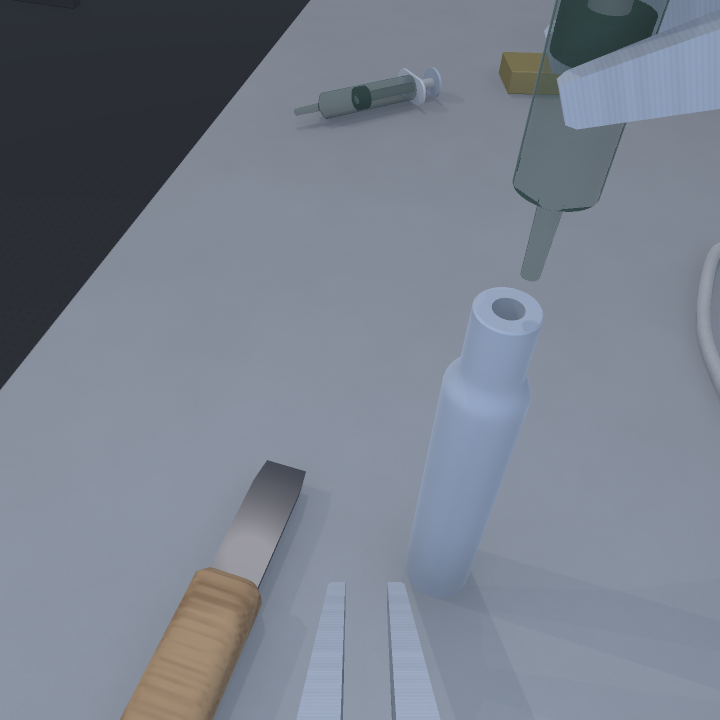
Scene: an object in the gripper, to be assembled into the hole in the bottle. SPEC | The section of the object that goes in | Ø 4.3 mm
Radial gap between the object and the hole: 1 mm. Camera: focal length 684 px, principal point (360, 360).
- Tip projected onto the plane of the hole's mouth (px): (520, 309)
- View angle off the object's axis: 53°
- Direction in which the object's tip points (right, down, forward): [-0.05, 0.69, 0.72]
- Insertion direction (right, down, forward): [-0.05, 0.69, 0.72]
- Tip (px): (530, 275)

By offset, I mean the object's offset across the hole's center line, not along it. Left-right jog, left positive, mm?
2 mm

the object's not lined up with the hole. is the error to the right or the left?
to the right
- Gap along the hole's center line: 8 mm
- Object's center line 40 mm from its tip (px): (599, 40)

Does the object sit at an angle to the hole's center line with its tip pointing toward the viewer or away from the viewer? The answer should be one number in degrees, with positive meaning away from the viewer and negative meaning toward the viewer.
0
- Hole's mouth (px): (508, 308)
